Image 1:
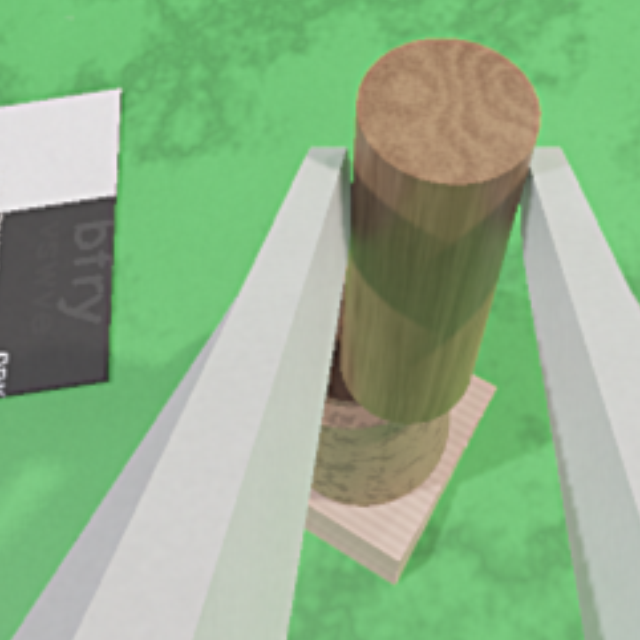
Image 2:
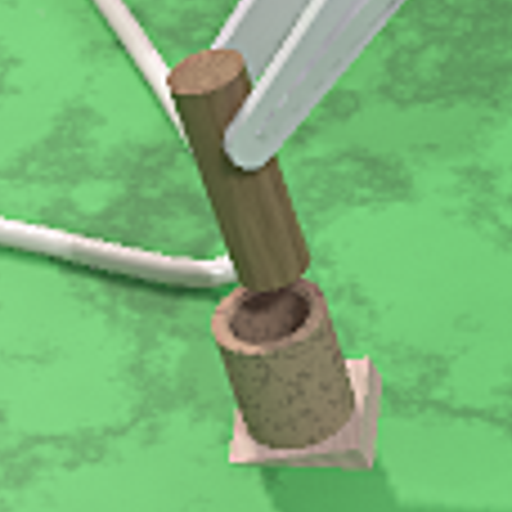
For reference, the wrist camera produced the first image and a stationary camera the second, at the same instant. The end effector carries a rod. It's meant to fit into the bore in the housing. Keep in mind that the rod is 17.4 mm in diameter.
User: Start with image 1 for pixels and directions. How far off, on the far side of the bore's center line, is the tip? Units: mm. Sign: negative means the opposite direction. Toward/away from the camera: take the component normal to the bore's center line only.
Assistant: -7
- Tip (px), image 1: (407, 359)
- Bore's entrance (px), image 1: (356, 333)
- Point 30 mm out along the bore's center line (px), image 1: (342, 215)
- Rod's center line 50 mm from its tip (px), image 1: (446, 125)
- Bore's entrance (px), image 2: (268, 312)
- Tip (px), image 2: (273, 267)
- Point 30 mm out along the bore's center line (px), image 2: (234, 210)
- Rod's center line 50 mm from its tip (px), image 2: (209, 82)
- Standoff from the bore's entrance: 5 mm
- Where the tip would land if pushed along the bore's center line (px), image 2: (279, 284)
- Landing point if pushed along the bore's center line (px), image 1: (408, 376)

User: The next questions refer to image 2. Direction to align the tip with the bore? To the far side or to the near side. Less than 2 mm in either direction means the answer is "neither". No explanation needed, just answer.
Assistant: Near side

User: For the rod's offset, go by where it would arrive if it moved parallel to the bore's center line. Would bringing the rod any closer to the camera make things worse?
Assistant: No
